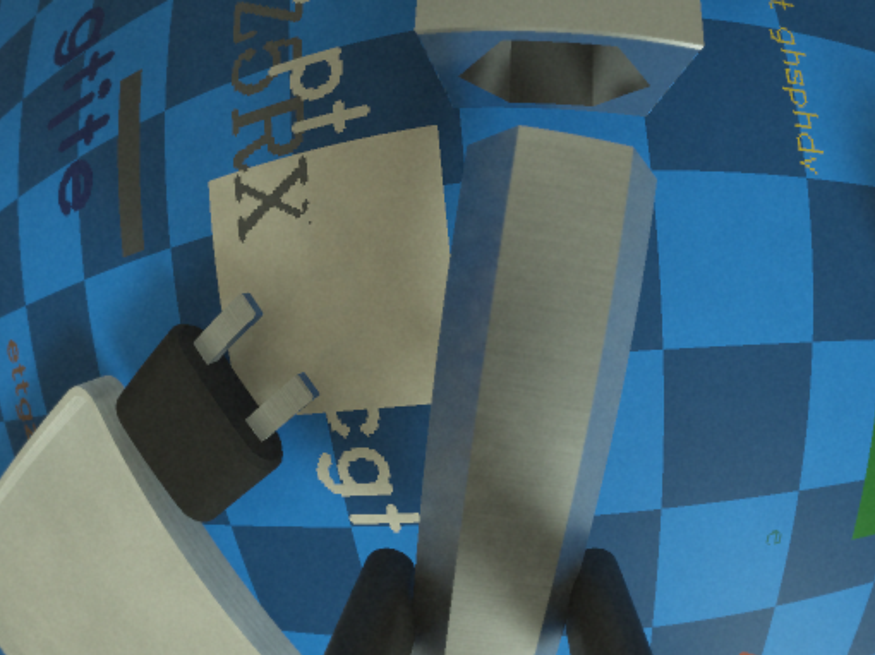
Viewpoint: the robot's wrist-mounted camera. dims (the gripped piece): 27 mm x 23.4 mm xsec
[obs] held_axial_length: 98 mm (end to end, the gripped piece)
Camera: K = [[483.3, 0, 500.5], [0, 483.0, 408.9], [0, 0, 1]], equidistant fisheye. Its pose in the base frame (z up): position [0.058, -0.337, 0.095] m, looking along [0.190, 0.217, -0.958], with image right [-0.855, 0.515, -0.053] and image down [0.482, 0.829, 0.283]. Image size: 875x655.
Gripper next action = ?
Swing the gripped piece's back end 7° right and 3° away from the camera, pivoting on its tip. Turn it 3° counterclockwise, as seen from its back end. Move the gripped piece 1.5 mm left and 2.8 mm away from the camera. Then push it straight in.
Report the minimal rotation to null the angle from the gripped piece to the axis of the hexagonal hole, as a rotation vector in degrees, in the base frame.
[-2, 1, 7]
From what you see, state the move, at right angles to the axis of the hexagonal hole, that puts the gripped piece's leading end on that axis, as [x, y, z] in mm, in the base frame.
[1.1, -0.7, -2.9]
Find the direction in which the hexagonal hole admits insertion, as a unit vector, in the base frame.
[-0.54, -0.84, 0.00]
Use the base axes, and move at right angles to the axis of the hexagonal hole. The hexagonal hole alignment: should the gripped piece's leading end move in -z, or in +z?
-z
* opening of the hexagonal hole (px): (555, 77)
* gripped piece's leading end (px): (564, 159)
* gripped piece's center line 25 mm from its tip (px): (537, 333)
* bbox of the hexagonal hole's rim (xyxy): [462, 40, 647, 105]
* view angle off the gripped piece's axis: 74°
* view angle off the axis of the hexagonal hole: 67°
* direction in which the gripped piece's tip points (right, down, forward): [0.15, -0.96, -0.25]
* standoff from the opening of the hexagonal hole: 13.9 mm
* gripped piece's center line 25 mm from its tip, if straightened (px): (558, 334)
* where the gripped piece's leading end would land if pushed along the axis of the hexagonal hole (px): (565, 70)
